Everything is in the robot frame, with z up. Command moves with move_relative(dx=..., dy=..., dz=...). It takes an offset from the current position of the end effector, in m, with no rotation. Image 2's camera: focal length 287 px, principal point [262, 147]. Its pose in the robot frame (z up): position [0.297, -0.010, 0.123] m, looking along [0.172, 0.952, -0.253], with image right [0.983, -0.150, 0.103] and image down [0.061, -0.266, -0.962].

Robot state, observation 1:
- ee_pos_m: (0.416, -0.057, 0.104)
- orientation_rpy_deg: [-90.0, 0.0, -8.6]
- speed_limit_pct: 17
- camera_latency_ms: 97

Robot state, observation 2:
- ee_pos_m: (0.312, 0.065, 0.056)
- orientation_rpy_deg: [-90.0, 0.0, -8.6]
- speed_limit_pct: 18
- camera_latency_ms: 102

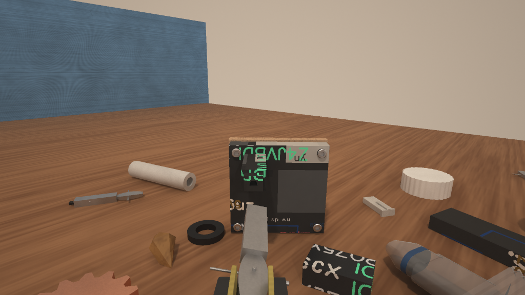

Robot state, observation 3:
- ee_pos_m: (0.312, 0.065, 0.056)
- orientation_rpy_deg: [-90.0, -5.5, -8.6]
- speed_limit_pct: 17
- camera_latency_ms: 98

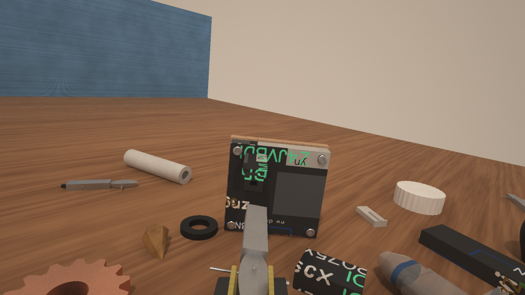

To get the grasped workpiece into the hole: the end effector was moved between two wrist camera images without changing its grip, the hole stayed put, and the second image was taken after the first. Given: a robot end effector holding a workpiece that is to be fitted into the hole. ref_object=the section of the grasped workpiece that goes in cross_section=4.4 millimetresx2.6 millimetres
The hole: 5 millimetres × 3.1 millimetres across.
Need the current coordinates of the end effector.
(0.312, 0.065, 0.056)
